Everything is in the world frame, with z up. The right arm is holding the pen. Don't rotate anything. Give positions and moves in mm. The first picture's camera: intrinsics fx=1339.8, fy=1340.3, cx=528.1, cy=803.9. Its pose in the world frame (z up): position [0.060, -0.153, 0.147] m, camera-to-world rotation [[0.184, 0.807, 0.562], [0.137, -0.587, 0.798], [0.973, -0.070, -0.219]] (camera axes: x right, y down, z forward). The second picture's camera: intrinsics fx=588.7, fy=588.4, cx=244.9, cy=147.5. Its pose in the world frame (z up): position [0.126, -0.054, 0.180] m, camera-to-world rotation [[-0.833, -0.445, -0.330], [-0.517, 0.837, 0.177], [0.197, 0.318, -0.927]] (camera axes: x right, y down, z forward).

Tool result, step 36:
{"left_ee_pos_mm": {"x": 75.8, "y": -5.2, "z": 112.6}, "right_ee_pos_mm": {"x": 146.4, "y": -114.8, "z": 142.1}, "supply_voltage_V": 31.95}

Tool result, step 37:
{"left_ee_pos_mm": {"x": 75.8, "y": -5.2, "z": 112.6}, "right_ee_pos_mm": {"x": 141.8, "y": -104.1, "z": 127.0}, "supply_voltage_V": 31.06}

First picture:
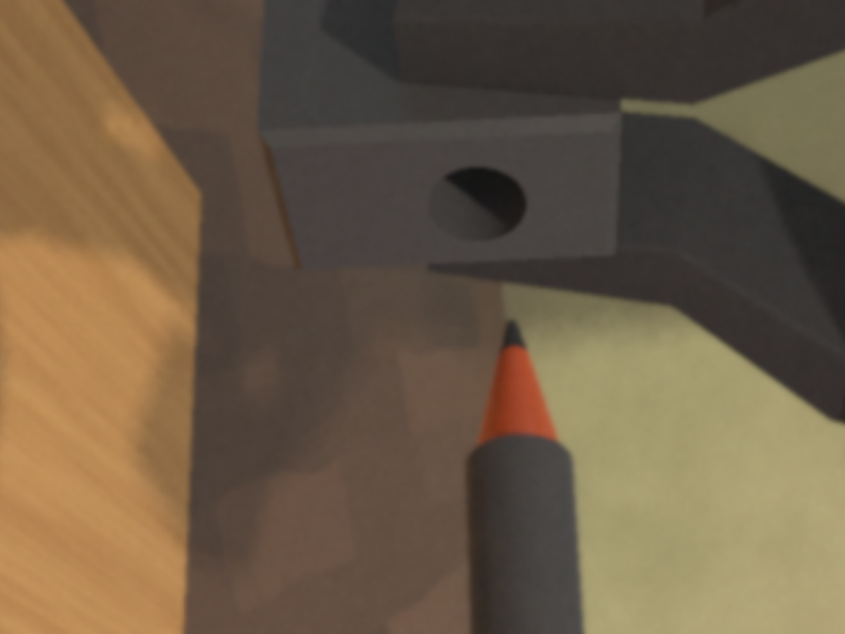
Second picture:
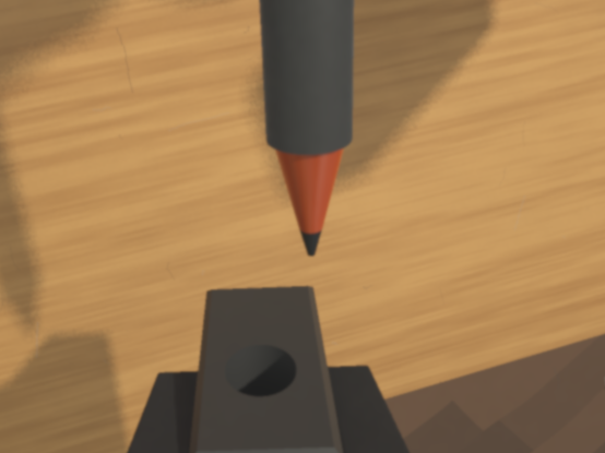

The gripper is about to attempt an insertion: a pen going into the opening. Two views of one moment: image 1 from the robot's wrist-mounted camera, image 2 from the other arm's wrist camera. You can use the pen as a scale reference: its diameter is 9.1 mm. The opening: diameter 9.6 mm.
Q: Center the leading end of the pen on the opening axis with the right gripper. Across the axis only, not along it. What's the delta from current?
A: {"x": 4.8, "y": 3.1, "z": -4.3}
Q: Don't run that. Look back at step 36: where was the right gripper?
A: {"x": 146.4, "y": -114.8, "z": 142.1}
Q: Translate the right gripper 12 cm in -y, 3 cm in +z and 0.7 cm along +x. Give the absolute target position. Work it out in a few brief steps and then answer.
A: Now at {"x": 141.8, "y": -104.1, "z": 127.0}
Move by {"x": 7.0, "y": -120.0, "z": 30.0}
x: 141.8 + 7.0 = 148.8
y: -104.1 - 120.0 = -224.1
z: 127.0 + 30.0 = 157.0
Final answer: {"x": 148.8, "y": -224.1, "z": 157.0}
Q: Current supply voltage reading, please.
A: 31.06 V
